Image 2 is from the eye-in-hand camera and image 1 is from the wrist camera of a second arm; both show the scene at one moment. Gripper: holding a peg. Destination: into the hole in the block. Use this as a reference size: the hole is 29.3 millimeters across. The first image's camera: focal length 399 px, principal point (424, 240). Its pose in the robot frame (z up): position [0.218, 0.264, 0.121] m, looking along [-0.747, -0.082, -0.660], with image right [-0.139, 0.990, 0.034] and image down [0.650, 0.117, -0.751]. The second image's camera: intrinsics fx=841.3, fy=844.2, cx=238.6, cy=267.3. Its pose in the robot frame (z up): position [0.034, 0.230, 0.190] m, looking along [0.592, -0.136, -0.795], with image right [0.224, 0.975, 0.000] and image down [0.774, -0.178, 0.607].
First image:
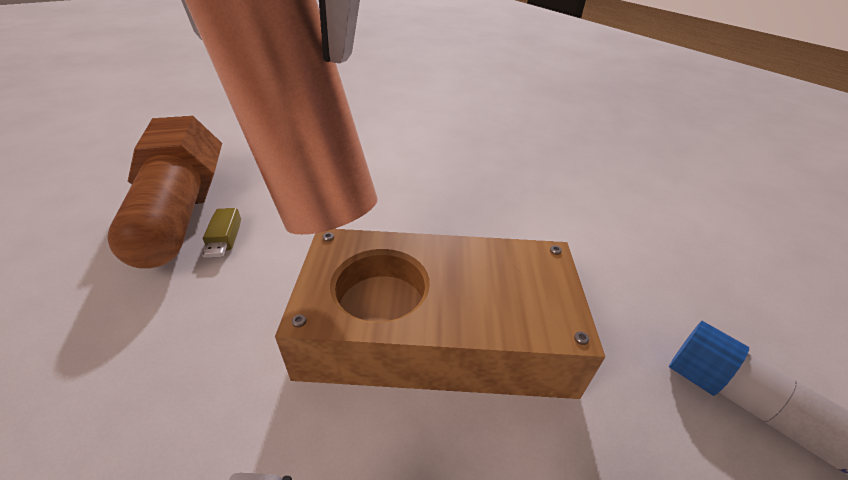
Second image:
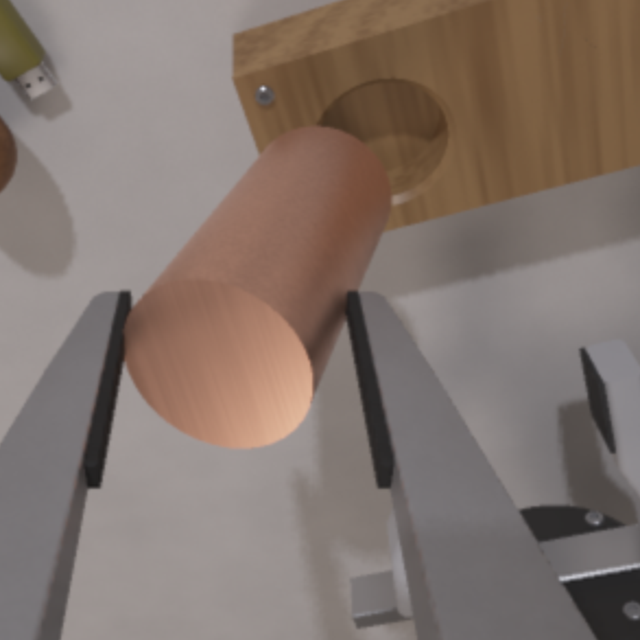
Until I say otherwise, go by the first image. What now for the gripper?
Tilt the peg's back end 12° to the right and 16° nearer to the camera, pivoting on its tip. Move the peg 12.6 mm to the right and 10.0 mm nearer to the camera. Then push it straight in.
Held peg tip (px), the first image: (331, 211)
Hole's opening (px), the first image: (380, 282)
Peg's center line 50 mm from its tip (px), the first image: (263, 28)
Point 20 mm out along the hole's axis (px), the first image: (377, 235)
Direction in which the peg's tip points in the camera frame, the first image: [0.23, 0.86, 0.45]
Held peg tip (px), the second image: (320, 194)
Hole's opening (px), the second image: (383, 145)
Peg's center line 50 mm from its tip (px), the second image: (238, 327)
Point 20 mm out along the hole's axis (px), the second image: (396, 194)
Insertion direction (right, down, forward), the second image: [0.00, -0.61, 0.79]
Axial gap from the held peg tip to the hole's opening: 23.0 mm
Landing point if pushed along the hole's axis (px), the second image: (312, 138)
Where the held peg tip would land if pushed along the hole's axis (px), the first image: (339, 265)
